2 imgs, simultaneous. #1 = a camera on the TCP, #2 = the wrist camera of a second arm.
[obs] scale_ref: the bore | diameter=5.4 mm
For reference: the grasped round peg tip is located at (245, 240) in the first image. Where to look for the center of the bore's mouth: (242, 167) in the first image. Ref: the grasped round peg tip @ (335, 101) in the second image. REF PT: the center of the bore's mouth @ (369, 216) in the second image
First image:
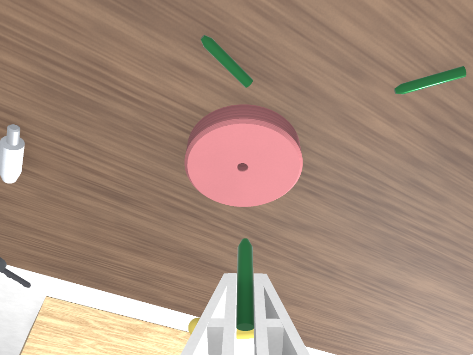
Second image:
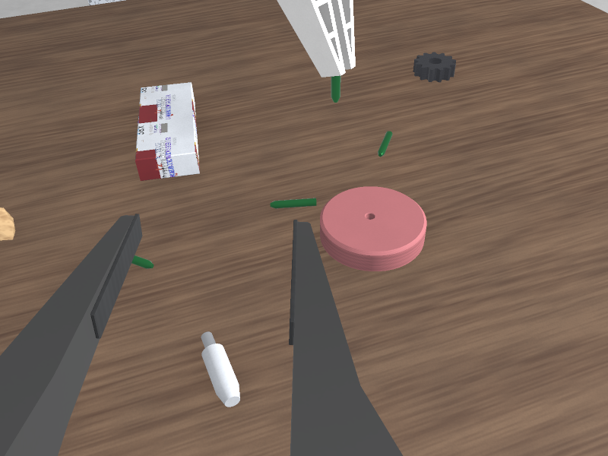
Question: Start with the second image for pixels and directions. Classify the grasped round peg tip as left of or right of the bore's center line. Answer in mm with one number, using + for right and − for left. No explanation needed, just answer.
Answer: -21

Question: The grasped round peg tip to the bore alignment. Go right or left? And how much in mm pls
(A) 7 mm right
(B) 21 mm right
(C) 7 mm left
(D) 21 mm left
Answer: B

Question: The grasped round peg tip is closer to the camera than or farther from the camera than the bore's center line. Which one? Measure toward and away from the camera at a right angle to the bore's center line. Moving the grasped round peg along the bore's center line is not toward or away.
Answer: farther

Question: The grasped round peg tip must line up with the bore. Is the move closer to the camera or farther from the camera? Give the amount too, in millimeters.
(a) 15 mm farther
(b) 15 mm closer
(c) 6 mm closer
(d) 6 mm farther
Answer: b
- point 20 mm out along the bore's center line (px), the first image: (242, 196)
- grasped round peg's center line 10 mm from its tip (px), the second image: (335, 83)
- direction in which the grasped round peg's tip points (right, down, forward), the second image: [0.03, 0.75, 0.66]
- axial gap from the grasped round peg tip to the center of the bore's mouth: 64 mm
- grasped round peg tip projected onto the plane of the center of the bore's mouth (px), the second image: (334, 198)
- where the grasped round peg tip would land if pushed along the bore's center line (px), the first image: (245, 125)
